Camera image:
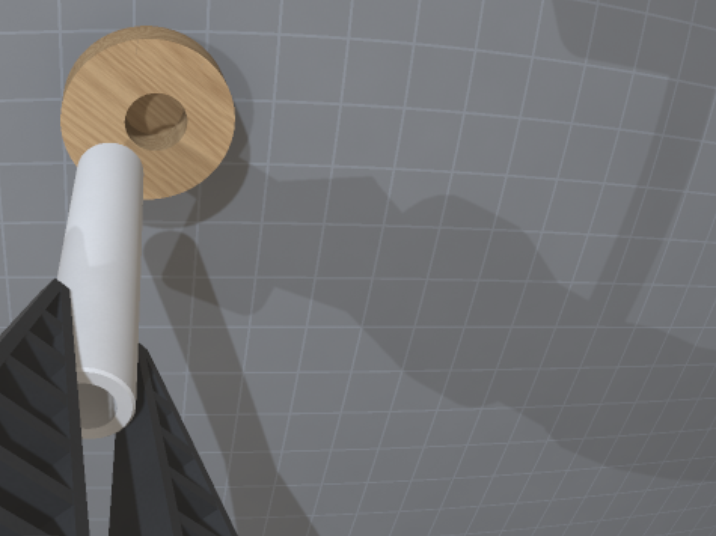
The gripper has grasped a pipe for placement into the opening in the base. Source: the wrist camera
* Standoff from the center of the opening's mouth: 26.2 mm
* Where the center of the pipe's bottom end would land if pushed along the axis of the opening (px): [109, 139]
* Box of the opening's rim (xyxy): [124, 93, 187, 150]
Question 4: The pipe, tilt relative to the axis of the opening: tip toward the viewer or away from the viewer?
Toward
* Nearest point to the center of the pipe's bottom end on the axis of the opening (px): [161, 154]
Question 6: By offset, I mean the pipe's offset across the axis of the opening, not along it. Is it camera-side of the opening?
No.
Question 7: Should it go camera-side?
Yes.
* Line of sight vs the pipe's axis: 28°
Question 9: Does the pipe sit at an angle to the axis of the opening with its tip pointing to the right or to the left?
Right
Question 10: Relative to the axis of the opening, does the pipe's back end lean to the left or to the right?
Left
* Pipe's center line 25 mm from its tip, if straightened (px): [110, 210]
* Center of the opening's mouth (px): [156, 122]
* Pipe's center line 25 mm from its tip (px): [105, 214]
